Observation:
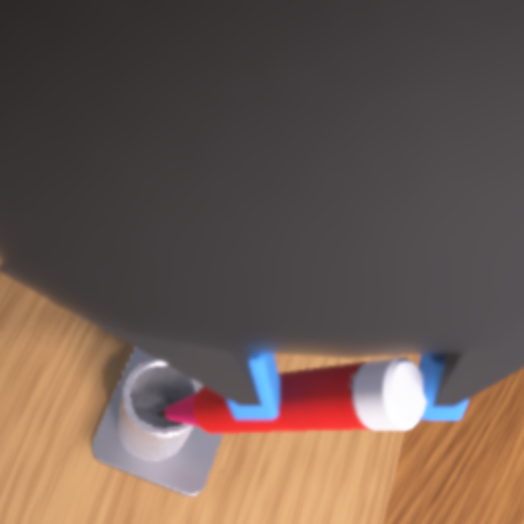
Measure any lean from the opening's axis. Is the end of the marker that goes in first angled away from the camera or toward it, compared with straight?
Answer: away

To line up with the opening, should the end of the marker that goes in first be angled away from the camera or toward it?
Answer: toward

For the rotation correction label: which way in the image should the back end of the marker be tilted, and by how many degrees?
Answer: Left, 27°

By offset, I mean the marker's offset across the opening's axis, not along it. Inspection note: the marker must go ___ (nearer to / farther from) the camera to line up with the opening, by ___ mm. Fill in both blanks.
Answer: Farther from, 7.4 mm

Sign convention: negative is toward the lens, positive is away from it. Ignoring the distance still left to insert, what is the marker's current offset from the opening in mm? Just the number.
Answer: -7.4

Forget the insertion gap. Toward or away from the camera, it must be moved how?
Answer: Away from the camera
